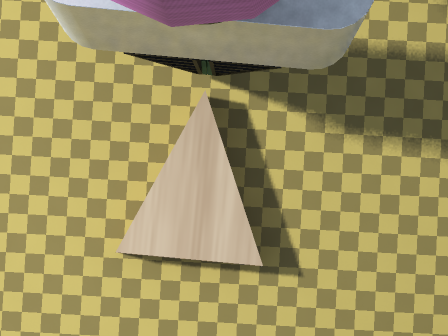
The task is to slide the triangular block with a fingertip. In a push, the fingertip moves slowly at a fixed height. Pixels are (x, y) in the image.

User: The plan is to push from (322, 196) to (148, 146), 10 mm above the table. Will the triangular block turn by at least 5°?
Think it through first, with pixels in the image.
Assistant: In the image, it goes mostly left.
The center of mass is at (195, 203).
The push's line passes above the center of mass.
Pushing left, above the center of mass, turns it counterclockwise.
Answer: Yes
